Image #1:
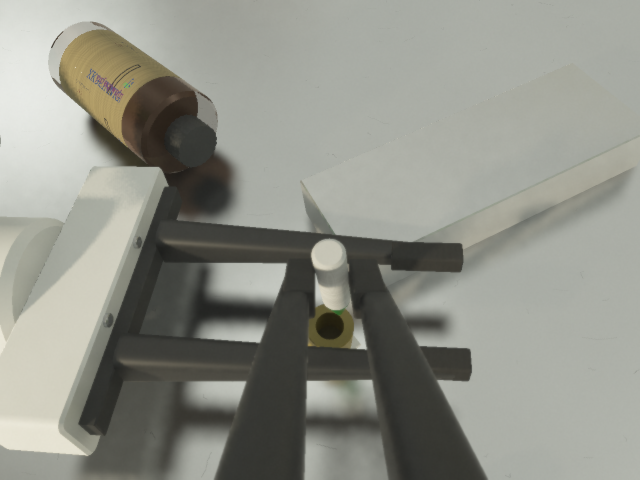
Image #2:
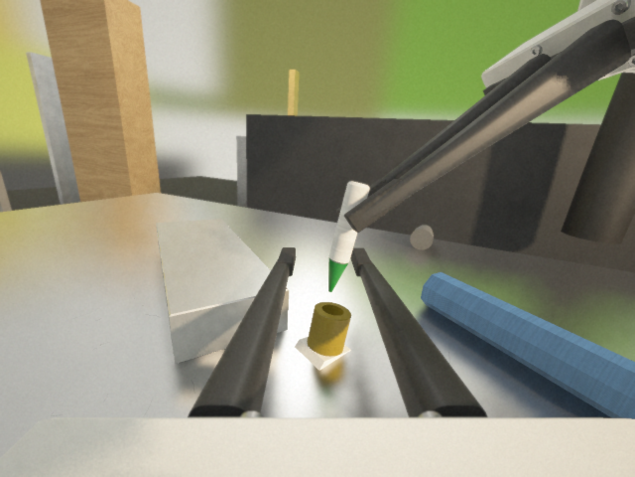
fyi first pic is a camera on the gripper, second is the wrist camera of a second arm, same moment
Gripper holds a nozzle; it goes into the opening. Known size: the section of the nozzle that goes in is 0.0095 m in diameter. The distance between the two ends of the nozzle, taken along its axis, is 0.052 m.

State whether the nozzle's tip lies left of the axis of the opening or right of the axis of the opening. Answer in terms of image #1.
Right
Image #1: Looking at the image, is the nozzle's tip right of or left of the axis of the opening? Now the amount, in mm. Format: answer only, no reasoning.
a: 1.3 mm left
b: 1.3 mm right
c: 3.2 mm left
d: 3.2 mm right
d
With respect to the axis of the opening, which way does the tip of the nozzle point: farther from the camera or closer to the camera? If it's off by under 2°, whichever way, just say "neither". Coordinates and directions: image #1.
neither
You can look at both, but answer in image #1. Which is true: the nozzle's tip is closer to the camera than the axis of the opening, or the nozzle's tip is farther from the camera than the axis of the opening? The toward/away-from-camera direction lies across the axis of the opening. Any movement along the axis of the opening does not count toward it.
Farther
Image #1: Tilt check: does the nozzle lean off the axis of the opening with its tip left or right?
Right
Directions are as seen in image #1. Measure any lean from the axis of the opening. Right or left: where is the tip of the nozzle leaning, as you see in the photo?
right
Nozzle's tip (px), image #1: (339, 312)
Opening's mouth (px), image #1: (329, 325)
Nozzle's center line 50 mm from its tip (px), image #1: (329, 256)
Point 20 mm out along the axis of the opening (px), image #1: (330, 307)
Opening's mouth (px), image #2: (332, 309)
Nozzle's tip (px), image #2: (330, 291)
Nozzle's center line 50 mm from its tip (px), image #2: (357, 189)
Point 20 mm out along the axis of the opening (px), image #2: (342, 270)
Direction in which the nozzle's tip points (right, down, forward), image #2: [-0.22, 0.93, 0.28]
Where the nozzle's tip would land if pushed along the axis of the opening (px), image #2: (327, 305)
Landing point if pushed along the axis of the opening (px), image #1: (338, 319)
